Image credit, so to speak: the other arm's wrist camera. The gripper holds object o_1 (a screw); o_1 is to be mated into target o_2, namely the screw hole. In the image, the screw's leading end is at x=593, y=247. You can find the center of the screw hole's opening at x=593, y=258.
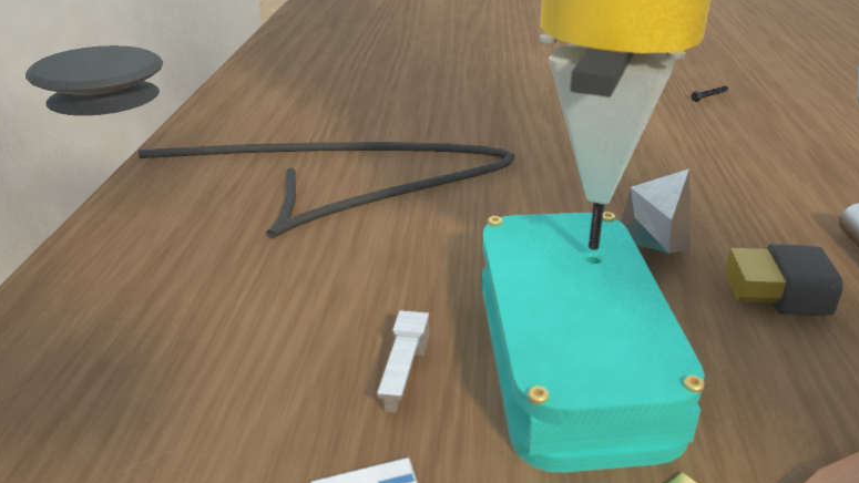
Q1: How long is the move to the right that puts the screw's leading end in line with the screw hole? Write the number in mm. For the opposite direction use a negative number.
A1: 1

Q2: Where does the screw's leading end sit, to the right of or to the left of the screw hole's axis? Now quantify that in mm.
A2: 1 mm left

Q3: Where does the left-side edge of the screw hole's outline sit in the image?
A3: x=586, y=257

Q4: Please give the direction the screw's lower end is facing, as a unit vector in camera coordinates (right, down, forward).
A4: [-0.03, 0.84, 0.53]

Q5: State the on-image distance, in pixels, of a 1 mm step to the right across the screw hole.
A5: 2.8

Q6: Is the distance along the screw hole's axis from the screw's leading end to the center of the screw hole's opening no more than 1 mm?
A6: no

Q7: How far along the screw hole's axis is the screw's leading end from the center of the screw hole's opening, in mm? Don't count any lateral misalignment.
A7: 4 mm

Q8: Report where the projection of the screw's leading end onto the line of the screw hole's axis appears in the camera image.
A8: x=595, y=247

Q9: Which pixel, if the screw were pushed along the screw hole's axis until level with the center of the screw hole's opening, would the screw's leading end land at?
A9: x=592, y=258
